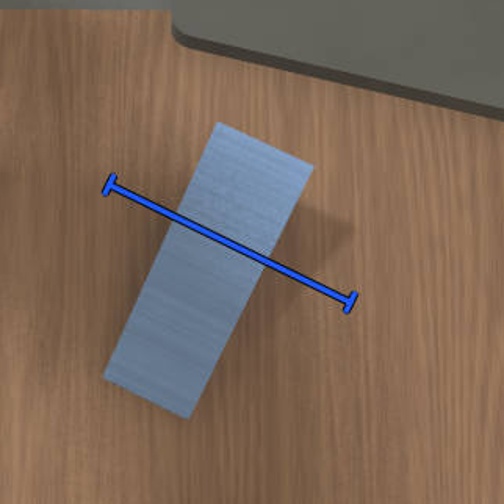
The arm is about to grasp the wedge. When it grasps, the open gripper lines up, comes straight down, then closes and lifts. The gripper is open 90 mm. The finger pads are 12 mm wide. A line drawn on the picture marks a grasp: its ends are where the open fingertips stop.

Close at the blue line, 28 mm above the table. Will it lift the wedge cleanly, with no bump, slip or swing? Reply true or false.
true
